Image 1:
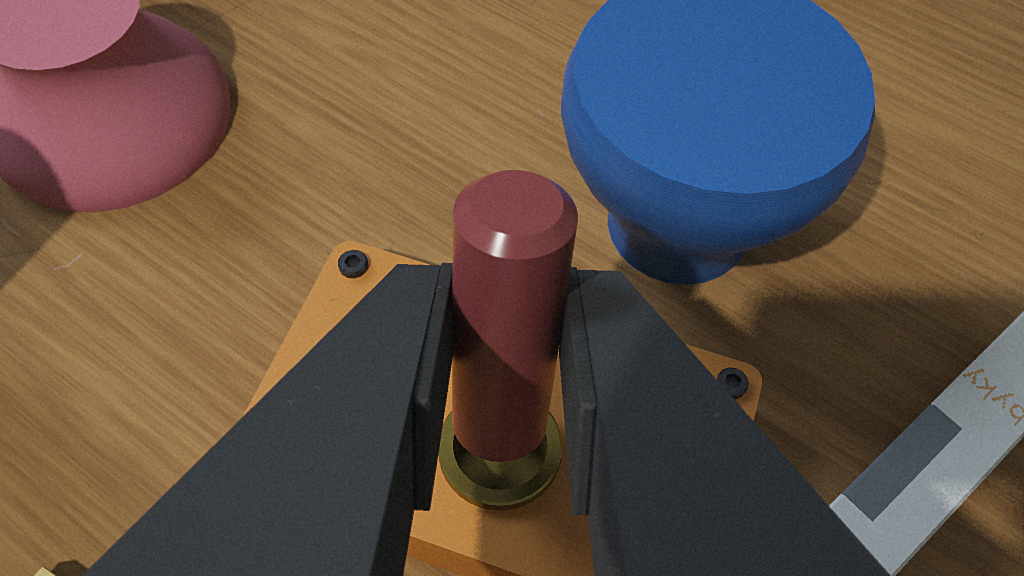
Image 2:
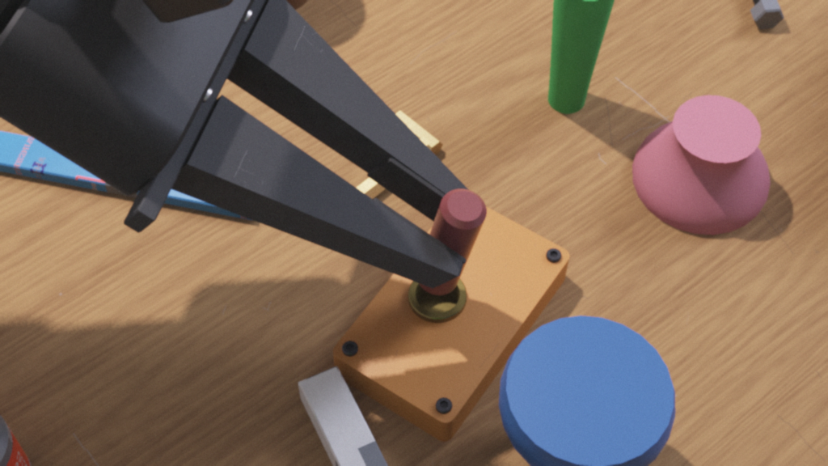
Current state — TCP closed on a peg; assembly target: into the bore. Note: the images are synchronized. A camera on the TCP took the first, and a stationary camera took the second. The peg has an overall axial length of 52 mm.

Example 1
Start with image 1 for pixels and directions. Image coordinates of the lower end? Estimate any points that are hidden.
(499, 426)
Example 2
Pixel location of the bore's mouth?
(500, 444)
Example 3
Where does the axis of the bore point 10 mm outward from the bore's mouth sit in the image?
(500, 422)
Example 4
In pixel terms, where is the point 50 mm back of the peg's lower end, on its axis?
(515, 212)
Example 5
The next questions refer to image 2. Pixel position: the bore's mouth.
(437, 293)
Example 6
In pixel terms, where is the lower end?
(436, 278)
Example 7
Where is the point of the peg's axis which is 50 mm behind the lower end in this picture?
(463, 208)
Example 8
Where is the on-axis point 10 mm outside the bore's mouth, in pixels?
(438, 279)
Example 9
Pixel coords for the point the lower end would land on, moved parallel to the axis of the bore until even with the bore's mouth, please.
(435, 292)
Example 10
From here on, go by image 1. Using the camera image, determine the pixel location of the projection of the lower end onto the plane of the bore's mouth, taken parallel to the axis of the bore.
(498, 447)
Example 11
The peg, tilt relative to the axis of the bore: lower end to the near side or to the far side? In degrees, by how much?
Near side, 9.9 degrees
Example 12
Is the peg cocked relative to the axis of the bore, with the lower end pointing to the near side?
Yes
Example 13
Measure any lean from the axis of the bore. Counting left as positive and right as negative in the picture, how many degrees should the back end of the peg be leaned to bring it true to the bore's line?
1.9°
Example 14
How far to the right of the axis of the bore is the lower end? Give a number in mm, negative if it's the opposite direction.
-0.2
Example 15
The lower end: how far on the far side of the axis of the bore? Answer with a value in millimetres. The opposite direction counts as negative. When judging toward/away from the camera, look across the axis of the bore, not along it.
-0.7
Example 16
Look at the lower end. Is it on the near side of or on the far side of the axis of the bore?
Near side
